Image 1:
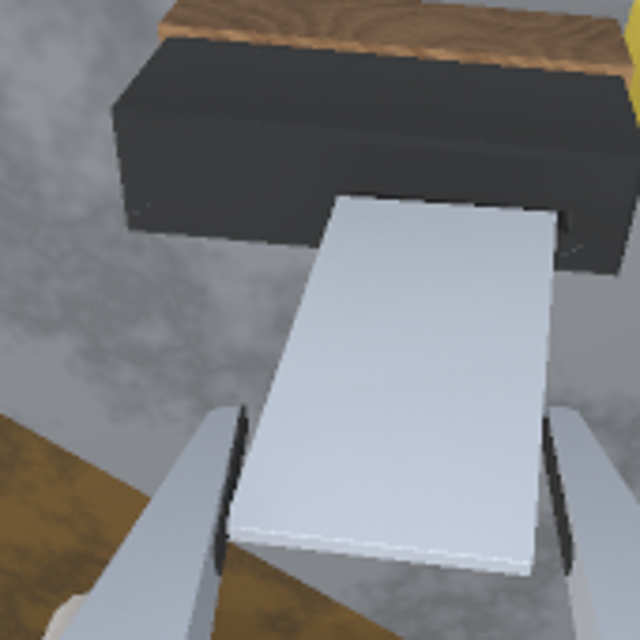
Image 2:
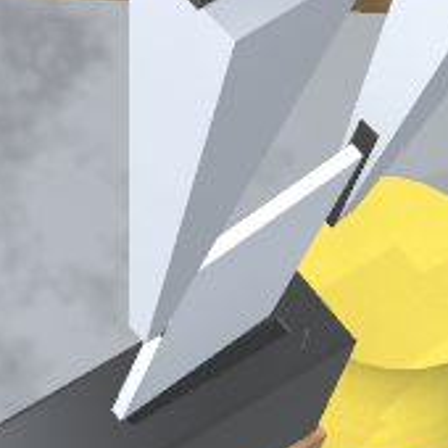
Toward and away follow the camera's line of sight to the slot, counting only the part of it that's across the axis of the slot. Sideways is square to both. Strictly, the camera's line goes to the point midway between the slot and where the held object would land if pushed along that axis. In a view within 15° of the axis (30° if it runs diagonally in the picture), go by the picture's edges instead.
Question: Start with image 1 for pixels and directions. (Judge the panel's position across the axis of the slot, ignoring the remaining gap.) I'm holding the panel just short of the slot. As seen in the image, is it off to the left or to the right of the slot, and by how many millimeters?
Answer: To the left, 2.8 mm
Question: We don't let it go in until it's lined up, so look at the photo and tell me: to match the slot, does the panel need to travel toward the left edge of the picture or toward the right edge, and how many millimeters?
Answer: Toward the right edge, 2.8 mm
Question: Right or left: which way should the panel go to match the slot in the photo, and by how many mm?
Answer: Right, 2.8 mm
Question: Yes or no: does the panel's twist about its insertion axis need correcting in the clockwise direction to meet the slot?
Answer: Yes
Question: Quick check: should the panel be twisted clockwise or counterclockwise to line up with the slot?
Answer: clockwise
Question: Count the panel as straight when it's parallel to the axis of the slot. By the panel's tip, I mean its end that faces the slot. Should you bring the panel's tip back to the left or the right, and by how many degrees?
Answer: The left, 5°
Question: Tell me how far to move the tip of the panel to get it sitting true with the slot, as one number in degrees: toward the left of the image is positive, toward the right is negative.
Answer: 5°
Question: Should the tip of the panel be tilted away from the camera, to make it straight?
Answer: Yes
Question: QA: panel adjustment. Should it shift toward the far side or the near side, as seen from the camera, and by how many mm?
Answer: Far side, 2.1 mm
